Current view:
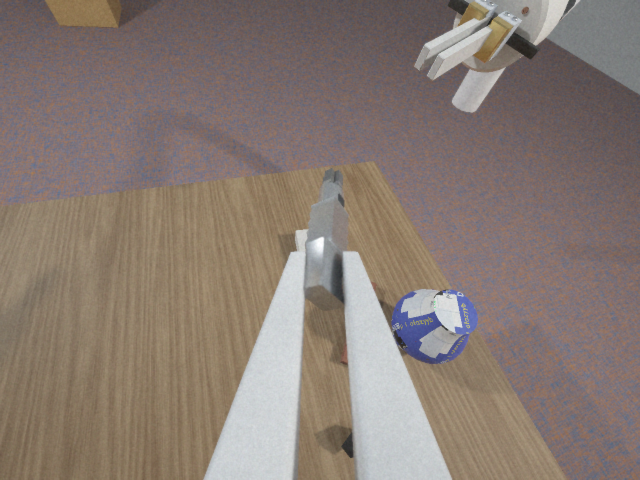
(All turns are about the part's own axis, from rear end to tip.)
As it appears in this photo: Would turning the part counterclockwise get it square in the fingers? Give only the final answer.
no

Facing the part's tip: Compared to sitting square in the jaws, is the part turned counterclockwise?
no

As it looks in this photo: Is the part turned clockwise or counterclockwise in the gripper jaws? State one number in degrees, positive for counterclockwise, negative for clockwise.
32
